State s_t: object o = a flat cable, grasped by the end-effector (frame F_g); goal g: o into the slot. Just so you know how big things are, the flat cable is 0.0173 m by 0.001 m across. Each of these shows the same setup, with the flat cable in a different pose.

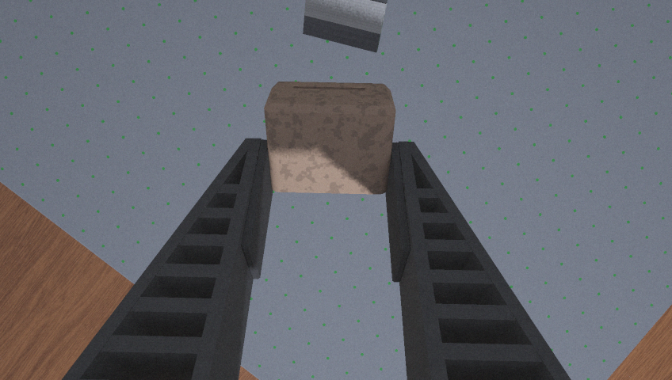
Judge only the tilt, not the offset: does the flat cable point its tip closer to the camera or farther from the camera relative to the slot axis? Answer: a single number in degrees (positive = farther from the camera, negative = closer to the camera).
+4.1
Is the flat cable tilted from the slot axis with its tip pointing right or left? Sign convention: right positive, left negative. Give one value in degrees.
-6.6
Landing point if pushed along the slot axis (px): (338, 94)
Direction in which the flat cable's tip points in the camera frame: [-0.13, 0.77, 0.62]
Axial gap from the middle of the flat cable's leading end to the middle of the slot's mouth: 12.2 mm

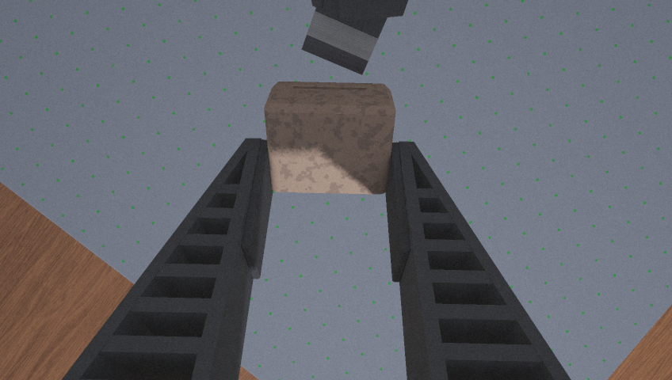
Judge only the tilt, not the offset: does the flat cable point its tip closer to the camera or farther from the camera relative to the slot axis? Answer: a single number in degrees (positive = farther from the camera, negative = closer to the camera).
-3.2
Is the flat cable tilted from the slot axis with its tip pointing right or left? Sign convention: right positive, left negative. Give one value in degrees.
-21.0
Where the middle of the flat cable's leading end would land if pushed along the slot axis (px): (332, 74)
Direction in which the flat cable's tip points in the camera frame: [-0.37, 0.79, 0.49]
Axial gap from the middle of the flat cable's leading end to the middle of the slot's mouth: 3.2 mm
